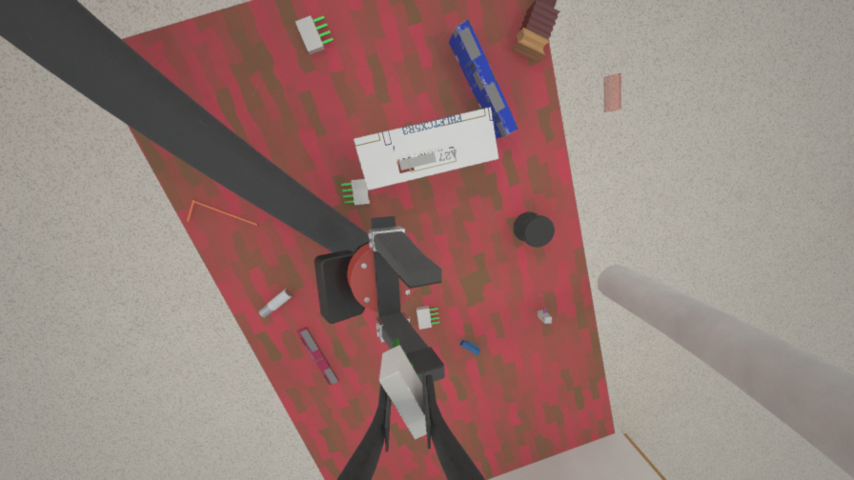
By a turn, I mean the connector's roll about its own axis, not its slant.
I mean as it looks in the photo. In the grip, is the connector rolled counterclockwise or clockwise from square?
Counterclockwise

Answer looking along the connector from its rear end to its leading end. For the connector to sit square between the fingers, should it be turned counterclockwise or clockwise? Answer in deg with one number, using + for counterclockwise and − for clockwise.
-26

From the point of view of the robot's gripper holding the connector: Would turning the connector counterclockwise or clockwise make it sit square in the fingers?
Clockwise

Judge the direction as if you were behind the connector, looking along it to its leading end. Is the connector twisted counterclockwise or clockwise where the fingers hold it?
Counterclockwise
